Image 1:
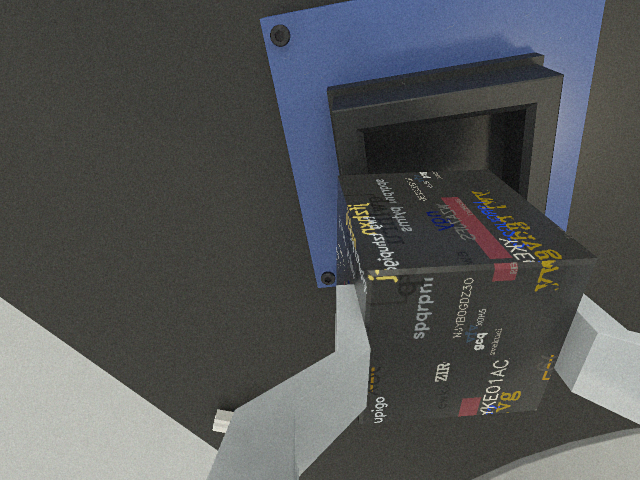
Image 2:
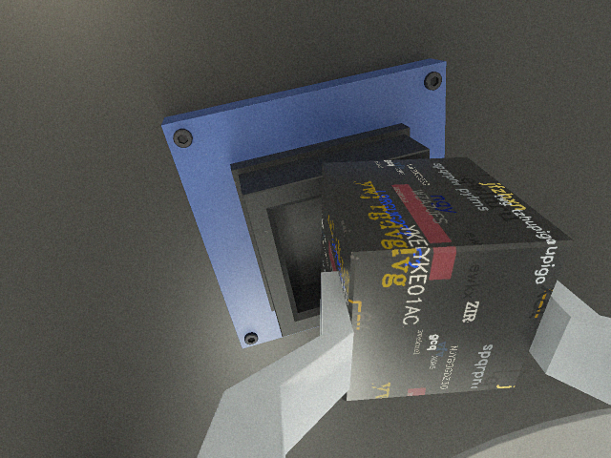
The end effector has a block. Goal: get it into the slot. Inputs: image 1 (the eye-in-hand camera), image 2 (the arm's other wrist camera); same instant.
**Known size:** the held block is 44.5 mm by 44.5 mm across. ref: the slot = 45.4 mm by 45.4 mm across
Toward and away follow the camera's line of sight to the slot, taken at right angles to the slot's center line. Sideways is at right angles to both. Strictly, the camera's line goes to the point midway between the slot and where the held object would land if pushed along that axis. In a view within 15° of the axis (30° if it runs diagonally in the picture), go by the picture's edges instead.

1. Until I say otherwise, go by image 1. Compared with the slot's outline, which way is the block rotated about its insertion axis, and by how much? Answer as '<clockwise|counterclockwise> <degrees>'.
clockwise 9.0
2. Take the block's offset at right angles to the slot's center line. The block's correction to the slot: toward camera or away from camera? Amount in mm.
Toward camera, 7 mm.
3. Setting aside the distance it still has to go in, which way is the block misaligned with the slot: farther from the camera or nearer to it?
Farther
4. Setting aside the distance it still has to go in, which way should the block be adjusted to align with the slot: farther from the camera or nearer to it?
Nearer
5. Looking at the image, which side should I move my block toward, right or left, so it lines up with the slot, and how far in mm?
Right, 15 mm
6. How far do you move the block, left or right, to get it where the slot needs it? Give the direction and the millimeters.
15 mm right
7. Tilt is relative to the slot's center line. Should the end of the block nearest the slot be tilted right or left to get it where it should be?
right
